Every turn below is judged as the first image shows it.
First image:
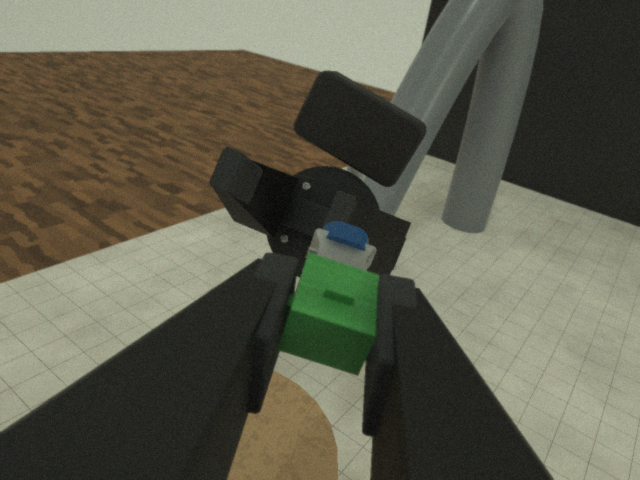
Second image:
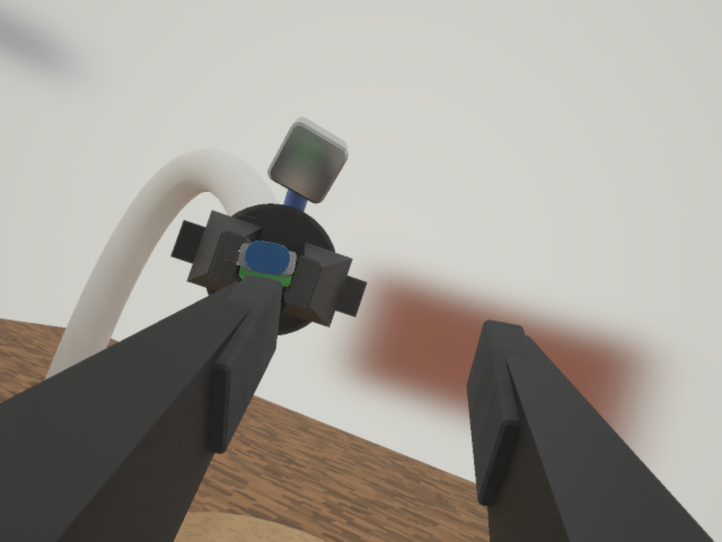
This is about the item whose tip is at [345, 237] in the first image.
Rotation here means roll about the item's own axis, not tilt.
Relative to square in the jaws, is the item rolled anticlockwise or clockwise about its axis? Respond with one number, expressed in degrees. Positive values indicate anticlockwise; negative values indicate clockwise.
-8.8
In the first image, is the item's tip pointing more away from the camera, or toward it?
away
